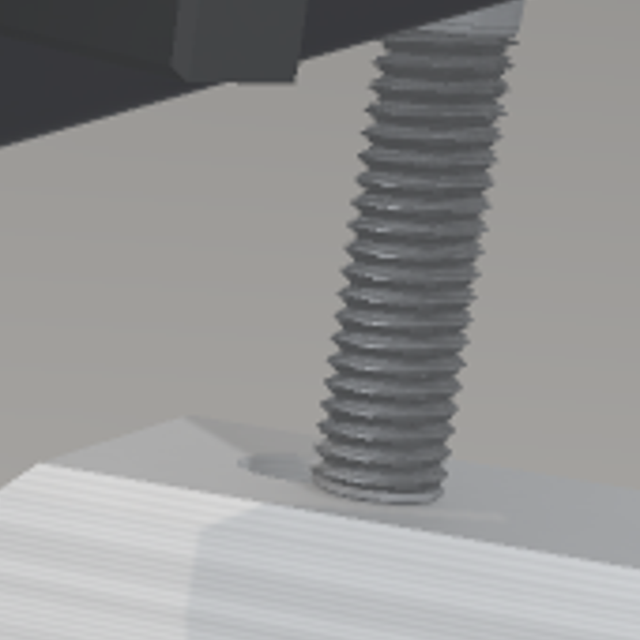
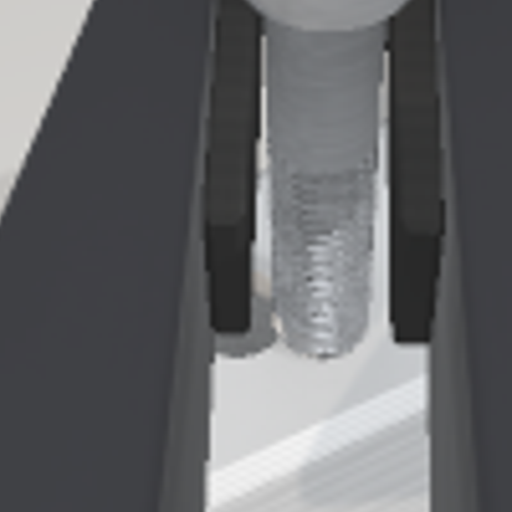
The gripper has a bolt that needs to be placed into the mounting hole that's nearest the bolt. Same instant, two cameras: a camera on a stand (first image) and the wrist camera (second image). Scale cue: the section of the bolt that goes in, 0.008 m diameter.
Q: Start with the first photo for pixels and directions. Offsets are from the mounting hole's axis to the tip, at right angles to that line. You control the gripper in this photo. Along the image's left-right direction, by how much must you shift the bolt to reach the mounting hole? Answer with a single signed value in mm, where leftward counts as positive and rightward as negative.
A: +4.2 mm
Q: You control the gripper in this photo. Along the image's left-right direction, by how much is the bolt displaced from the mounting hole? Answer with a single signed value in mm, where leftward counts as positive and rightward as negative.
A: -4.2 mm
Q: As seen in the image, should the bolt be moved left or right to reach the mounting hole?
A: Left
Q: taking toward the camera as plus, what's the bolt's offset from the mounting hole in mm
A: +5.3 mm
